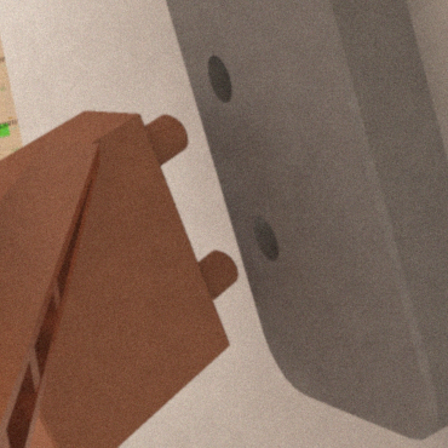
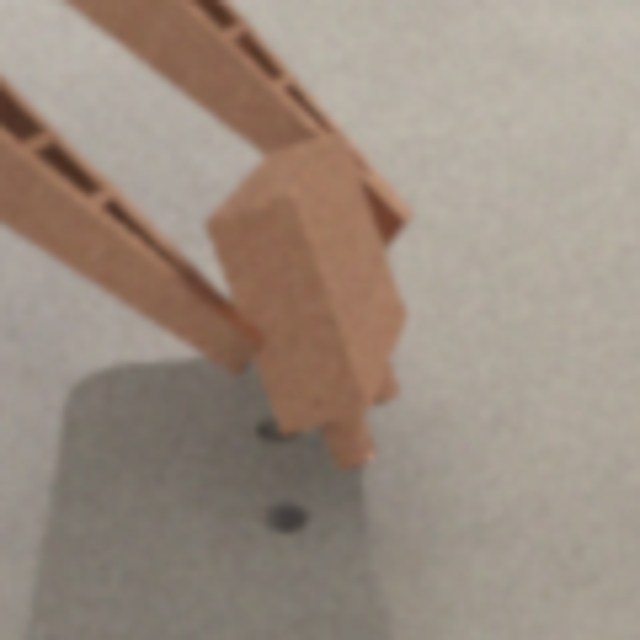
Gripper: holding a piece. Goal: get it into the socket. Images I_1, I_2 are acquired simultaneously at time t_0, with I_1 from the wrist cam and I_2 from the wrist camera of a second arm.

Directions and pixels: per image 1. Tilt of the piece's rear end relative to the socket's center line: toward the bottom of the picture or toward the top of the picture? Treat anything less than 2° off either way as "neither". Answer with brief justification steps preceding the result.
Leading end at (201, 199)
20 mm back along its center line: (105, 271)
If it were straight, that would be at (78, 243)
The difference has a component of 33.9 px toward the bottom of the picture
At about 6.96 px/mm, that's 33.9 / 6.96 = 4.9 mm
Its rear end leans asin(4.9 / 20) = 14° that way, so its leading end points toward the top of the picture
=> Down
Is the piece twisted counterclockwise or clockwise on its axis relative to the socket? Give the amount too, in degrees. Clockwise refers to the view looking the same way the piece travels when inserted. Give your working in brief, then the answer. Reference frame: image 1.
Across its leading end, its midline runs from (168, 113) to (231, 280)
Matched to the socket, that would run from (156, 114) to (244, 281)
So it's rolled about 11° clockwise
=> 11° clockwise
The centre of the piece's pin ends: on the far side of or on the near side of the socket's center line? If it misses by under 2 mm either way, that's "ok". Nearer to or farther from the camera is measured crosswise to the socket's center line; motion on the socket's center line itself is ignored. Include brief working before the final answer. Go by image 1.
Image 1: leading end at (201, 199), socket at (242, 159)
Image 2: leading end at (369, 428), socket at (282, 472)
Let g be the gap along the axis, d the offset away from image 1's camera, and s the offset downward in image 1
s ≈ 3.6 mm
In image 1 it looks 8.1 mm out along the axis: 0.92 g + 0.4 d - 0.01 s = 8.1
In image 2 it looks 13.3 mm across the axis (right is positive): 0.99 d - 0.13 s = 13.3
Solving: g = 2.8 mm, d = 13.9 mm
=> Far side
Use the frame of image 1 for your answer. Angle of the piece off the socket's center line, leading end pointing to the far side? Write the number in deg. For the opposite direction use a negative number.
13
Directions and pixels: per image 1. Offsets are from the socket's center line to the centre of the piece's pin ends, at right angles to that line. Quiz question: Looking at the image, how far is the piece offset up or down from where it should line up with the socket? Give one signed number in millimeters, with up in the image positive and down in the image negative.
-3.6 mm
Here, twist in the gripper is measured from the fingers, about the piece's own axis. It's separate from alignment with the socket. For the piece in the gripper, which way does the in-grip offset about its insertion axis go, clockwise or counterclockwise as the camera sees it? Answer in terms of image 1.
counterclockwise
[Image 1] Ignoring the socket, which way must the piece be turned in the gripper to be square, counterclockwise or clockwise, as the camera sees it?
It must be turned clockwise in the gripper.
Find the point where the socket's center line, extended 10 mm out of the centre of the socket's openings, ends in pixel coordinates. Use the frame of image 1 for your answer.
(180, 181)
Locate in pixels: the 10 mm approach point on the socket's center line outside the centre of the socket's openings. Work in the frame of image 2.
(277, 412)
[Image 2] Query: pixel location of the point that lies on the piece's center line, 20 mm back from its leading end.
(324, 303)
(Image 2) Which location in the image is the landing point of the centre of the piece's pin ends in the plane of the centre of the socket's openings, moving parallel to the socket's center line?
(370, 445)
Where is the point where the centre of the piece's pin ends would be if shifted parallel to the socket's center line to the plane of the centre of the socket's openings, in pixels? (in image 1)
(217, 194)
